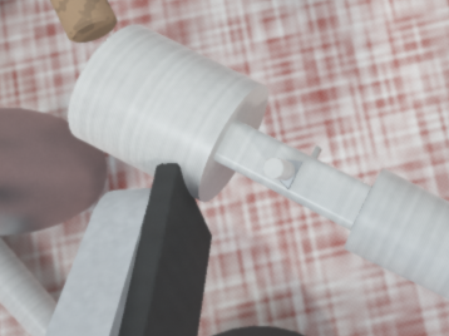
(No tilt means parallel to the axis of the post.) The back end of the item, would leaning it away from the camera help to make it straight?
Yes
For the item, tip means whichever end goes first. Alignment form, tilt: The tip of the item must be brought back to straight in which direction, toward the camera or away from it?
The tip must be brought back 12° toward the camera.
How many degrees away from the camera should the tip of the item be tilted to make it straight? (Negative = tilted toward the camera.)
-12°
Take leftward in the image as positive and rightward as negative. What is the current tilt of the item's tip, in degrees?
33°
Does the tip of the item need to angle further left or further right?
Further right
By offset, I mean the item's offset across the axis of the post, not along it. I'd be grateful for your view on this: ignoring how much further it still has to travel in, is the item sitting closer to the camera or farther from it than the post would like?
farther
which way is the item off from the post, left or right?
left
